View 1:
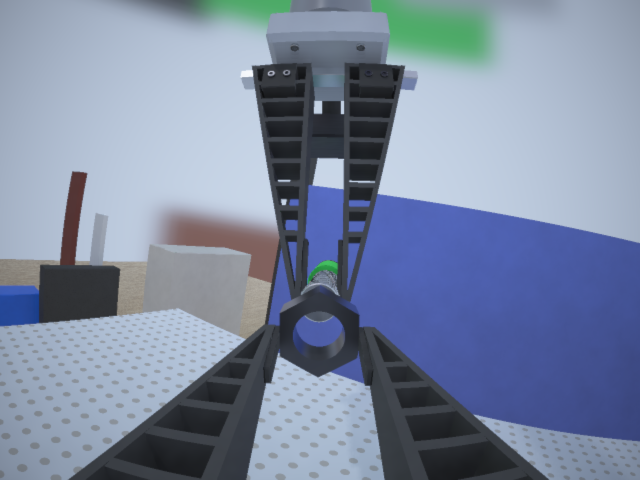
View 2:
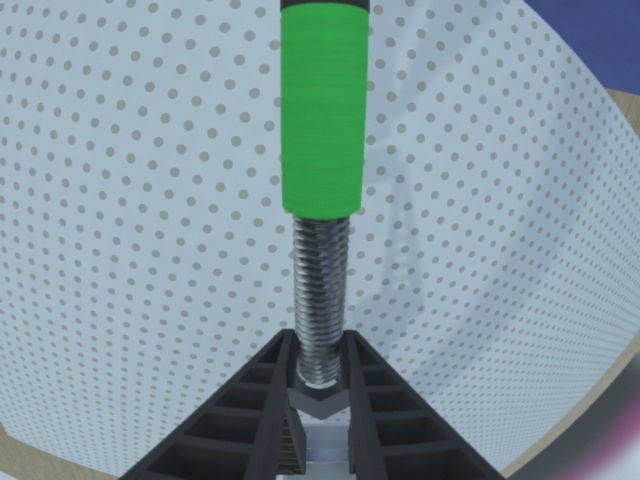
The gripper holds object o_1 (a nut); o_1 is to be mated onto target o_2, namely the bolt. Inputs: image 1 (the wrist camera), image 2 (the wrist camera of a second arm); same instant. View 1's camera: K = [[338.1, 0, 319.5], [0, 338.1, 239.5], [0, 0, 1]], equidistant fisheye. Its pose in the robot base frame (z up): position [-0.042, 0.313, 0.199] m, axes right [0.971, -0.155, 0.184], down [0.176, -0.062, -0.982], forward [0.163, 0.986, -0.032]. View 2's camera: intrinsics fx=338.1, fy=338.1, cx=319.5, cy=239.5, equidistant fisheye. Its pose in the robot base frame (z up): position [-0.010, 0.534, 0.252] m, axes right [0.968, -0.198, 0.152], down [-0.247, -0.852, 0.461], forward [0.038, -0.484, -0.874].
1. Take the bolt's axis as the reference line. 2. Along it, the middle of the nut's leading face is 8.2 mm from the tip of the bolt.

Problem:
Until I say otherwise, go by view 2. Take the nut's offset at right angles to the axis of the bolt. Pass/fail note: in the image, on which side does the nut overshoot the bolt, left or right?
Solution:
Right

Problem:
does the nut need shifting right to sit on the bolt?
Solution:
no

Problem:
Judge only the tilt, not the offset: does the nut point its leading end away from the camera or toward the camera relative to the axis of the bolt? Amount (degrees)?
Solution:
toward, 2°

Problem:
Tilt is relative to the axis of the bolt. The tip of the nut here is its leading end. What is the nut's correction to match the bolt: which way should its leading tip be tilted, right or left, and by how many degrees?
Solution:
Right, 3 degrees

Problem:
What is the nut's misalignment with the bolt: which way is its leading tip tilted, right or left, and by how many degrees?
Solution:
Left, 3 degrees

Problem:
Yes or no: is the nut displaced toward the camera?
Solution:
No

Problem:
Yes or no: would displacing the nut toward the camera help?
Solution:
Yes
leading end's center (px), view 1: (319, 324)
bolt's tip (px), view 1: (318, 303)
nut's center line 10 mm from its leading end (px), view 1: (319, 333)
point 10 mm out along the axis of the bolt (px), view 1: (317, 308)
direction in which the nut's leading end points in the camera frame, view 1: [0.00, -0.04, 1.00]
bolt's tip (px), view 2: (318, 369)
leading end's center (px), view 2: (320, 371)
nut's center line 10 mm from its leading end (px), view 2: (321, 386)
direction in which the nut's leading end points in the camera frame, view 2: [-0.04, -0.88, -0.47]
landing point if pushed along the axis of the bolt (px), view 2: (320, 357)
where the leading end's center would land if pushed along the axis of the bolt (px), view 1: (320, 319)
